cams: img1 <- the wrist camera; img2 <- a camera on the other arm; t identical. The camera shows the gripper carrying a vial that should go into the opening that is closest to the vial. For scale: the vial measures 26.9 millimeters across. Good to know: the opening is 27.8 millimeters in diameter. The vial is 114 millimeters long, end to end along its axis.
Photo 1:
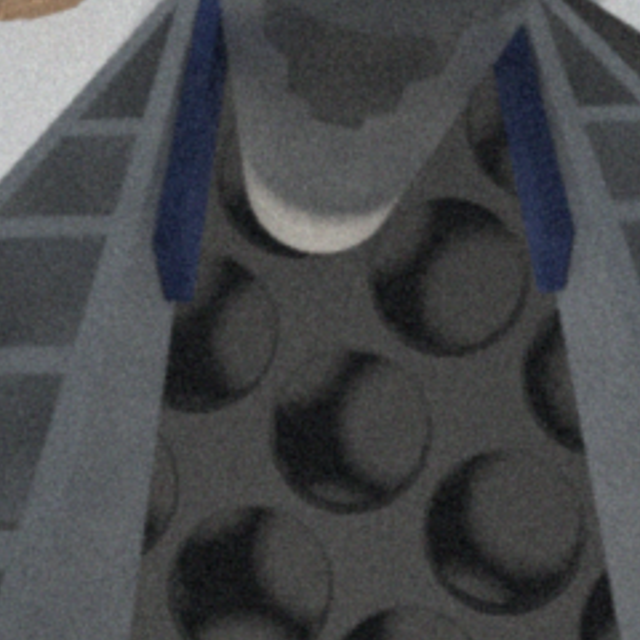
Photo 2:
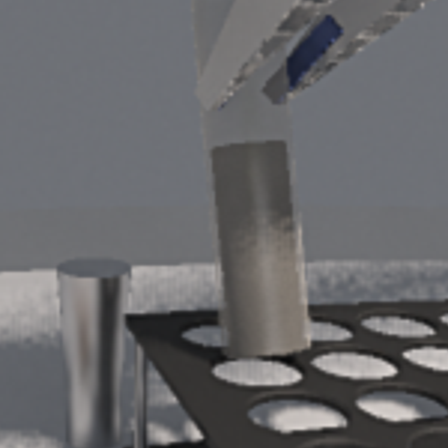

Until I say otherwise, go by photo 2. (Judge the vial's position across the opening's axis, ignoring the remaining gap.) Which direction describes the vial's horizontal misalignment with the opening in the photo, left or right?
Right
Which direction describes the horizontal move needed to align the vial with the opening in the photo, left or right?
Left
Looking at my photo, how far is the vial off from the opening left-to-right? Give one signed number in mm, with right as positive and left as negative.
+3 mm
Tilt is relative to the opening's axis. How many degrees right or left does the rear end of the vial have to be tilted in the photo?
9° right.
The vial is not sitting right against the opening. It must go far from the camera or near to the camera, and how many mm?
Near to the camera, by 4 mm.
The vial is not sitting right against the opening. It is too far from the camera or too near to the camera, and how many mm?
Too far from the camera, by 4 mm.
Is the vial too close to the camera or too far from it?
Too far
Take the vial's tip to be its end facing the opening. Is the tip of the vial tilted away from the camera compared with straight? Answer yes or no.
no
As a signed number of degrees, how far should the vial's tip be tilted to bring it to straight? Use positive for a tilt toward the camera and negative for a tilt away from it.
-13°
